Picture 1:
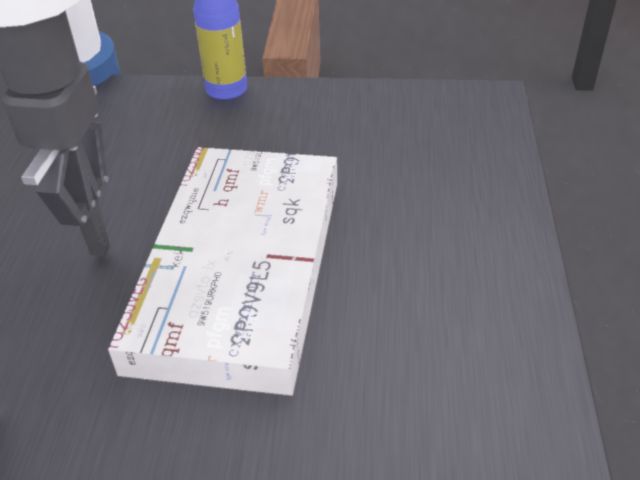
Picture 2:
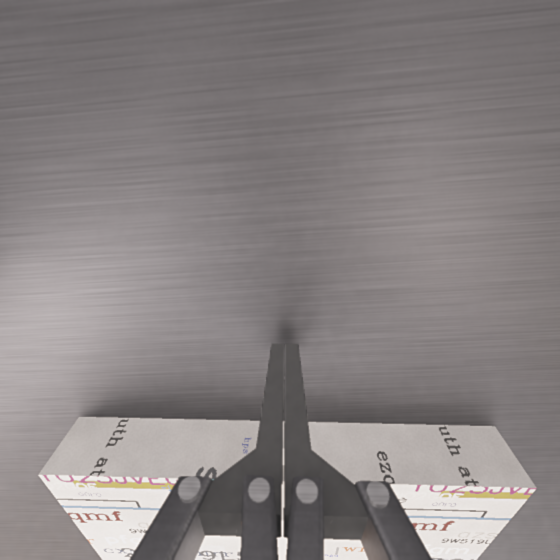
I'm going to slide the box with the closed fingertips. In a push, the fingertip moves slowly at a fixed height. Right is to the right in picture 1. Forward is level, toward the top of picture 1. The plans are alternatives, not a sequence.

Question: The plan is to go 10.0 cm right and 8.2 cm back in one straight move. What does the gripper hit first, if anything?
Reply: The box

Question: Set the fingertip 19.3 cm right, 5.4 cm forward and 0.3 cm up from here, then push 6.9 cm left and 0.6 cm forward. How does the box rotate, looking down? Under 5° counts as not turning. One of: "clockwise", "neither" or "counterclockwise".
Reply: counterclockwise

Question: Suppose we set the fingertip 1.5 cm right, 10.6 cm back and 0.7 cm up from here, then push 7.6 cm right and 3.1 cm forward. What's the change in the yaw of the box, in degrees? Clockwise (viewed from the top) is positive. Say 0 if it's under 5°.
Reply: -25

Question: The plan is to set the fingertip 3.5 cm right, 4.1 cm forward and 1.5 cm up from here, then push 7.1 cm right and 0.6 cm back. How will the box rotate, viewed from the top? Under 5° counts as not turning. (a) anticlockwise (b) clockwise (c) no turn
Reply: b

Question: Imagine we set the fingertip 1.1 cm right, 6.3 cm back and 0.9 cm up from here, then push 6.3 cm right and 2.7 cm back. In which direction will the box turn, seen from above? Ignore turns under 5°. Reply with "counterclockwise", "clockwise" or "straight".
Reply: counterclockwise
